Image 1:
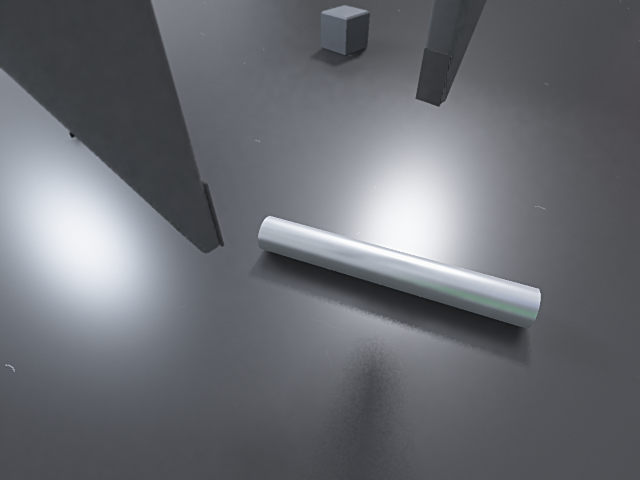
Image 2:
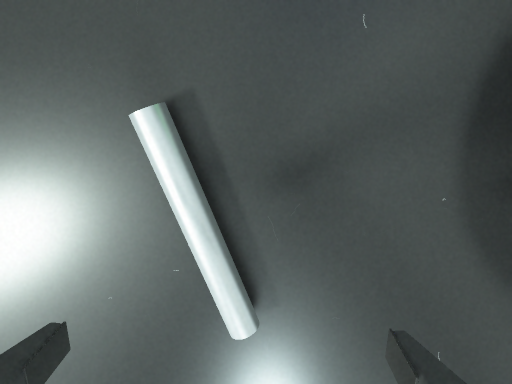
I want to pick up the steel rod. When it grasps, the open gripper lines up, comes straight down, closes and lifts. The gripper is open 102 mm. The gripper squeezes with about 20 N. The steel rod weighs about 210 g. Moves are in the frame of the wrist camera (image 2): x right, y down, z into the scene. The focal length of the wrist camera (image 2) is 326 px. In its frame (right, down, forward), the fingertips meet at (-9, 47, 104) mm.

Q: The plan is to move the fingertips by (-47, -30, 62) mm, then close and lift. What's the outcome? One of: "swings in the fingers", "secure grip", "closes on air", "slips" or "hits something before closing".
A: secure grip
